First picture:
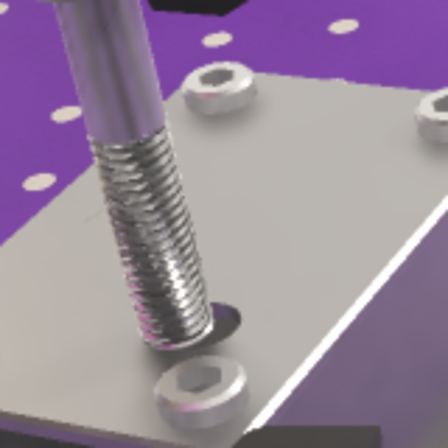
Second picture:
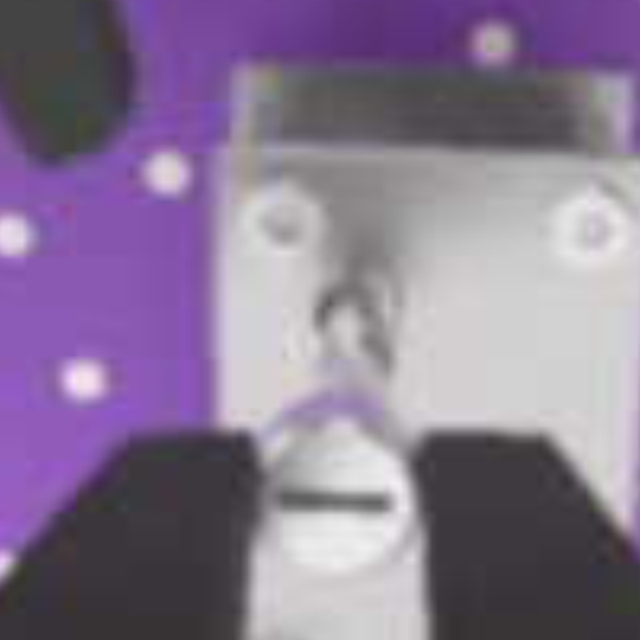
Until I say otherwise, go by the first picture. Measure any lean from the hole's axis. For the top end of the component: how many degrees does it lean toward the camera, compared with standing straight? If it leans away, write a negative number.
+4°

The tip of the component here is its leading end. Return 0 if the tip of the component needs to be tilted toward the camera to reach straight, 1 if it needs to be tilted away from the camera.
0

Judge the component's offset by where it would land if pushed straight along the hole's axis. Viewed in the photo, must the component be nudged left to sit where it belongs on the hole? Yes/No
No

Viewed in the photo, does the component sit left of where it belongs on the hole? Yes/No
Yes

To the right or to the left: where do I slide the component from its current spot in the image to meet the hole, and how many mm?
To the right, 1.9 mm
